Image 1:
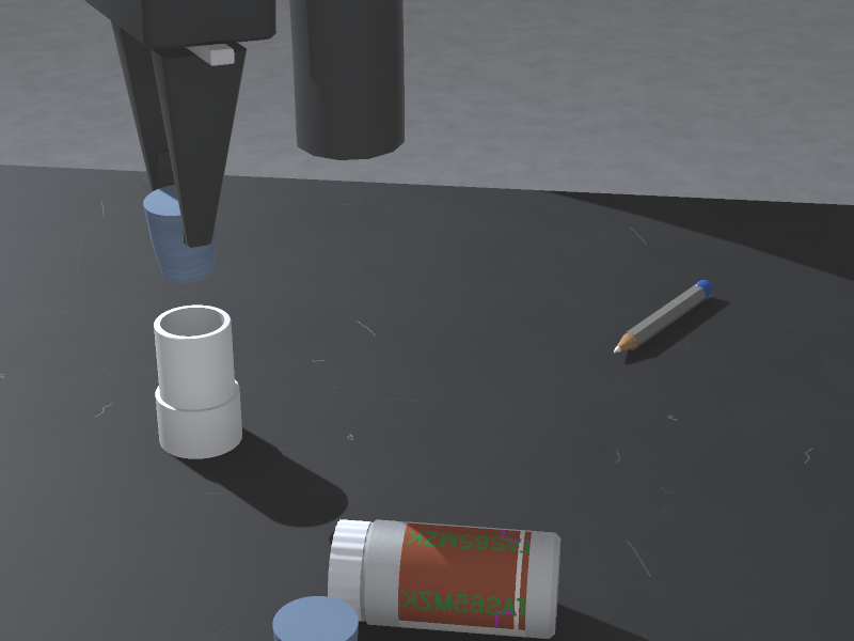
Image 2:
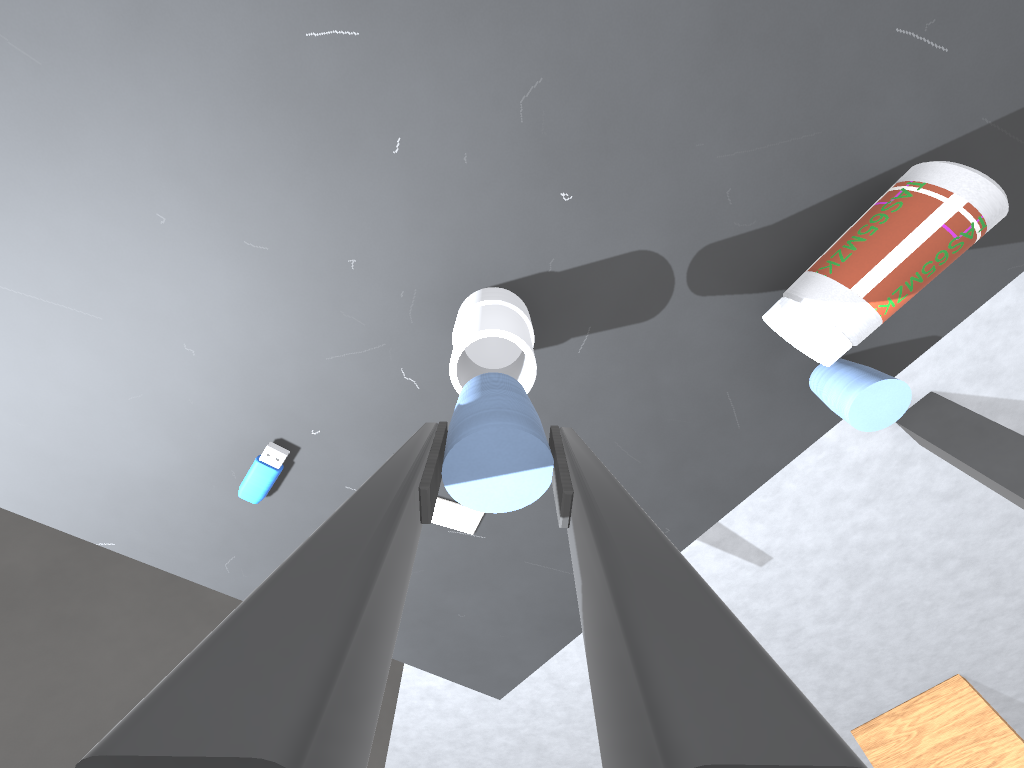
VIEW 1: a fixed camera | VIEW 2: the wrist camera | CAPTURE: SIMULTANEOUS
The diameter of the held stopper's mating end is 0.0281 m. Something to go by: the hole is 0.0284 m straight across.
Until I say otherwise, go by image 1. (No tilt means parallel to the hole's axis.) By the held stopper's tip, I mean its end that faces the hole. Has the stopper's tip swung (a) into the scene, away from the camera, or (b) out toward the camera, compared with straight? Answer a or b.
a
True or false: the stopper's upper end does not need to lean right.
false
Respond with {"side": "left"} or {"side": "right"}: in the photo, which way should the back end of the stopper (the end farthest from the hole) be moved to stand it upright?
{"side": "right"}
